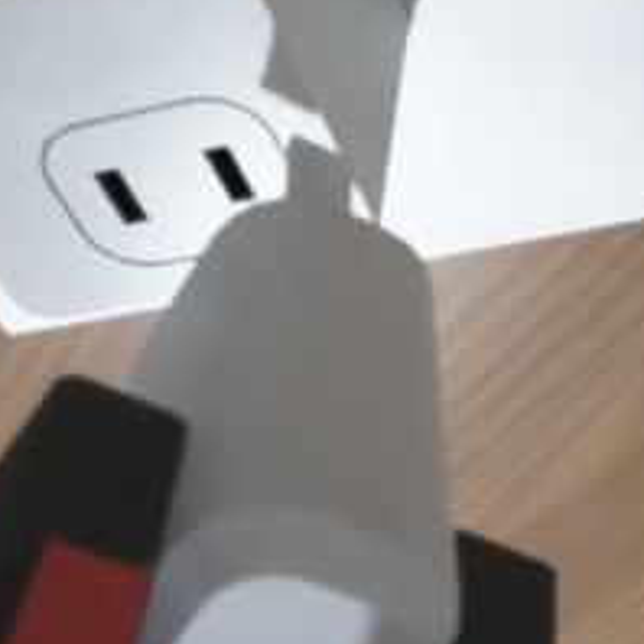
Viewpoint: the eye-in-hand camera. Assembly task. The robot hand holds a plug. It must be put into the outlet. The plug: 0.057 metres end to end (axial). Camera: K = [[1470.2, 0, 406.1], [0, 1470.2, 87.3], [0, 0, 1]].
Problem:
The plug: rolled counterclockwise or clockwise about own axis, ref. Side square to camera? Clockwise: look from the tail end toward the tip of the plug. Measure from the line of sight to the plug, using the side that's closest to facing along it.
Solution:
clockwise
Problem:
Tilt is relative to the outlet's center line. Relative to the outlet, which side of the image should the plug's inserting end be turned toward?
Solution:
Right
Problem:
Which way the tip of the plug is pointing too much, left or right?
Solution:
It points too much to the left.
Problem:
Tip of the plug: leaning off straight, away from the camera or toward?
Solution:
Away
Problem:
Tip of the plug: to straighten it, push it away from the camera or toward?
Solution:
Toward
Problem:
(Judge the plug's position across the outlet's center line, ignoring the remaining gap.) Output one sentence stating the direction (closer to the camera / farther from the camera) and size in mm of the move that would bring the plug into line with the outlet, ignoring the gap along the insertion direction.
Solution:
Move it 10.7 mm farther from the camera.
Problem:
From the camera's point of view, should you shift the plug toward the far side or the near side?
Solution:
The far side
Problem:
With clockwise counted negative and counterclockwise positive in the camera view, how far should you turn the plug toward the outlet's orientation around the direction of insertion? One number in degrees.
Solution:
-40°
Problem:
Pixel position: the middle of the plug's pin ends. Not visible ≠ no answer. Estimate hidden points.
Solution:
x=288, y=198
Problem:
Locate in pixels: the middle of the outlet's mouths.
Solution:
x=175, y=186
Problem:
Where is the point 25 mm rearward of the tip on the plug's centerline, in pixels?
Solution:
x=277, y=369
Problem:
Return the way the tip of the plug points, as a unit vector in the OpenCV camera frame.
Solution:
[-0.03, -0.49, 0.87]
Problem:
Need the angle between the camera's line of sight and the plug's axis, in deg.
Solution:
34
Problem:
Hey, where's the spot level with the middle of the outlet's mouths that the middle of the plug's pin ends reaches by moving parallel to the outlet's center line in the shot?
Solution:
x=301, y=141
